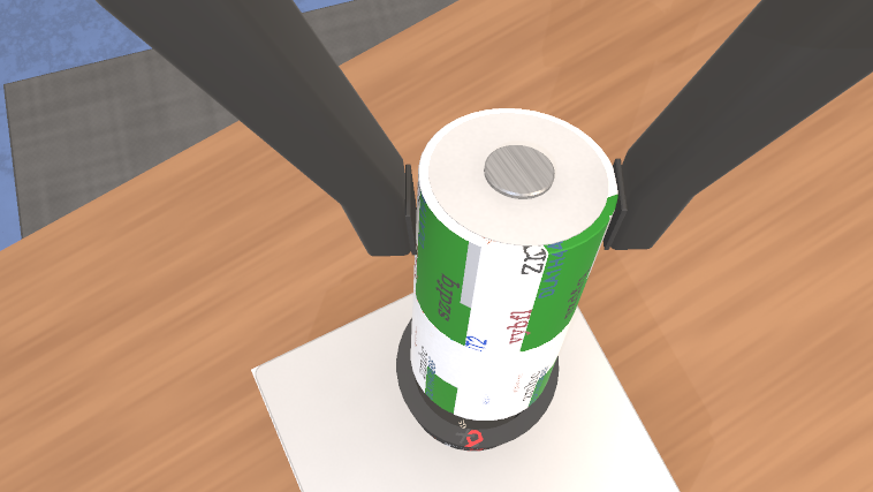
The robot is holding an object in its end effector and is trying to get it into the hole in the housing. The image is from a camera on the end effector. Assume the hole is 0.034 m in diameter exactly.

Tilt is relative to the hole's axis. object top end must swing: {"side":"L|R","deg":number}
{"side":"L","deg":3.8}
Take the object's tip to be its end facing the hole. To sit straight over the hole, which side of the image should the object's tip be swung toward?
Right
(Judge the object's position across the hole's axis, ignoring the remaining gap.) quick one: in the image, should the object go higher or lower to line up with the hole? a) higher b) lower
a
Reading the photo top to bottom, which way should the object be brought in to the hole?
Toward the top
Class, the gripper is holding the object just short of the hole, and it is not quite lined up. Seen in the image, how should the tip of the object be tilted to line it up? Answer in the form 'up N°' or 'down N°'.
up 20.3°
